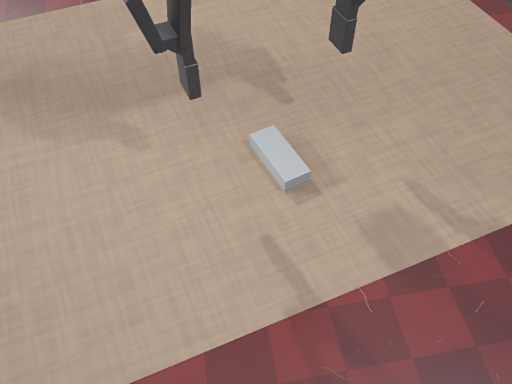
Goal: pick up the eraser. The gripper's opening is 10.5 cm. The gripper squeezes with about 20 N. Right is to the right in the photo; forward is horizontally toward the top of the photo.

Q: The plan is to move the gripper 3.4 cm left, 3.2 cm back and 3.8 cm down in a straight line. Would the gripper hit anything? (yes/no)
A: no
